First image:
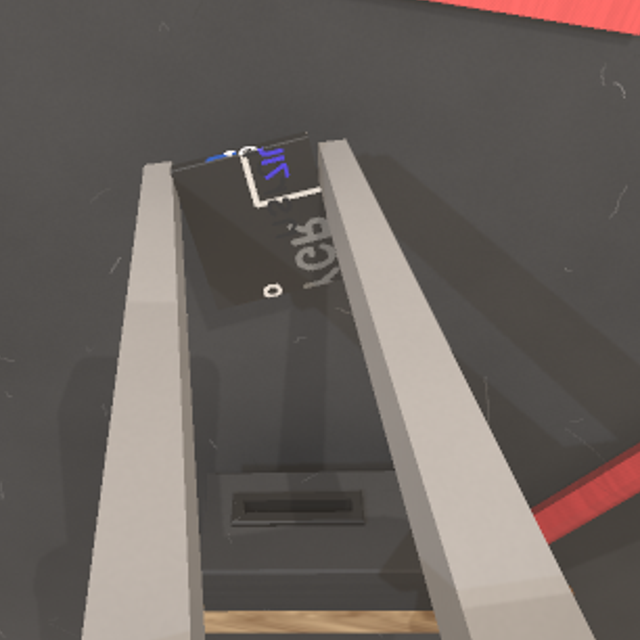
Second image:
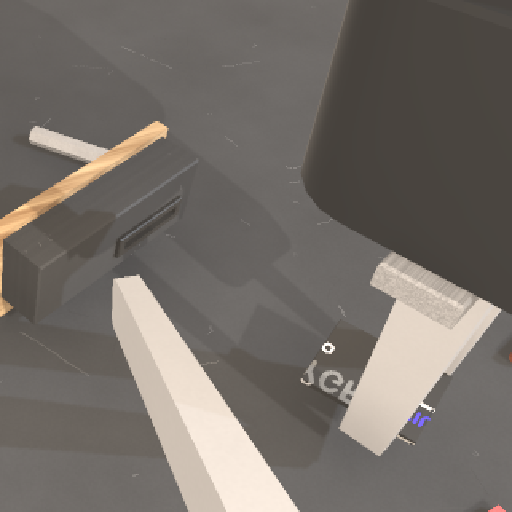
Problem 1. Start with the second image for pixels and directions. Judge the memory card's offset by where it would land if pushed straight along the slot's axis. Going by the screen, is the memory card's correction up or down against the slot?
The correction is up on the screen.

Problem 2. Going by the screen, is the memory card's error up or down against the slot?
The error is down on the screen.

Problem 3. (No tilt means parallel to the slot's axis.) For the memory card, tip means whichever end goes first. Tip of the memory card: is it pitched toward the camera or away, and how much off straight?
Toward, 6.0°

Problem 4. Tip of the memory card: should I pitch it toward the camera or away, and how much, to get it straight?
Away, 6.0°

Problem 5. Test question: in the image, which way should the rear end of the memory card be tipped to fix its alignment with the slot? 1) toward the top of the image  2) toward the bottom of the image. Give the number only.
2

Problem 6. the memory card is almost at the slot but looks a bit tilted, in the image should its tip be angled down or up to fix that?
its tip should be angled up.

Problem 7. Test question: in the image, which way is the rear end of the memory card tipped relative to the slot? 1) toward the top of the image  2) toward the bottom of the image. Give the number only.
1

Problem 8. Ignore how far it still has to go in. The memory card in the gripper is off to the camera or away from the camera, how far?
Away from the camera, 1.8 mm.
